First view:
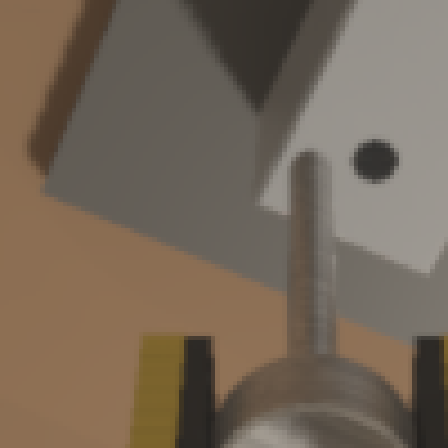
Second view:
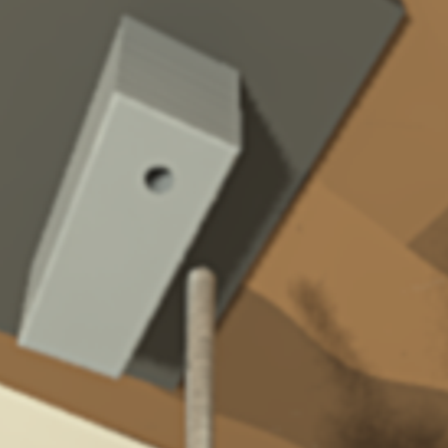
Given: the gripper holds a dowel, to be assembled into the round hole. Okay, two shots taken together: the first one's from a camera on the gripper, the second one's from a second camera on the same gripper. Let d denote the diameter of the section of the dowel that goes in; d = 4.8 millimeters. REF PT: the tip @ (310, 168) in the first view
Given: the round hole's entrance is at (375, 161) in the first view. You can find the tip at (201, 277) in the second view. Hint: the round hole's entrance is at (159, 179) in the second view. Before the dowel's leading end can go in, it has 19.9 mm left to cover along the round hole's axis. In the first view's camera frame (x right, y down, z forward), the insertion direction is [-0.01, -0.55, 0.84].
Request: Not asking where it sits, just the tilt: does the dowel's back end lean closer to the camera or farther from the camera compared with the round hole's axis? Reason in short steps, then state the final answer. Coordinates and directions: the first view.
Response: If it were straight, the dowel would be seen about 23° from end-on
It's seen about 20° from end-on
Its back end leans 23 - 20 = 3° closer to the camera, so its tip points farther from the camera
Answer: closer
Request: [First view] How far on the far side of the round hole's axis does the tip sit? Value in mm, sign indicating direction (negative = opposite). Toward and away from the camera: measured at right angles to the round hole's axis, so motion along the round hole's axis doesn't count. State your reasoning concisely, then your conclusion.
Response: The first view: tip at (310, 168), round hole at (375, 161)
The second view: tip at (201, 277), round hole at (159, 179)
Let g be the gap along the axis, d the offset away from the first view's camera, and s the offset to the right in the first view
s ≈ -7.9 mm
In the first view it looks 0.0 mm out along the axis: 0.39 g + 0.92 d + 0.04 s = 0.0
In the second view it looks 16.2 mm out along the axis: 0.53 g - 0.84 d + 0.13 s = 16.2
Solving: g = 19.8 mm, d = -8.0 mm
Answer: -8.0
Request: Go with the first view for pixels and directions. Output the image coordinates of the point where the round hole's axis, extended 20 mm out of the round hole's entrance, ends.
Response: (381, 228)
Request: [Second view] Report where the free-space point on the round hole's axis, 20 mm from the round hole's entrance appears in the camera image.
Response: (155, 242)
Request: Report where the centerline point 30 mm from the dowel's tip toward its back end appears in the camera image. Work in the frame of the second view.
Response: (200, 396)
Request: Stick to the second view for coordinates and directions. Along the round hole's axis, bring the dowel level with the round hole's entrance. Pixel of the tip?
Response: (201, 214)
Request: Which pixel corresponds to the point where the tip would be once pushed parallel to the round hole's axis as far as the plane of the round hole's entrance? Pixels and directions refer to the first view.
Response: (309, 105)
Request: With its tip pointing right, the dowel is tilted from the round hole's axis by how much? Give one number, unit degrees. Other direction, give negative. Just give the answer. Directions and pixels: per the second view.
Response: 0
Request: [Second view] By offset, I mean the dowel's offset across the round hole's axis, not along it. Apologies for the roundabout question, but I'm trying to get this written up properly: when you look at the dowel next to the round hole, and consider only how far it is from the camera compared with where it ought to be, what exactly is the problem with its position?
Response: It's too far from the camera
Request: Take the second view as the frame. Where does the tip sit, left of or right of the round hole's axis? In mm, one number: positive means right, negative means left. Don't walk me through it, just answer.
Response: +8.8
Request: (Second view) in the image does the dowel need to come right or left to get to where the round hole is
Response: left
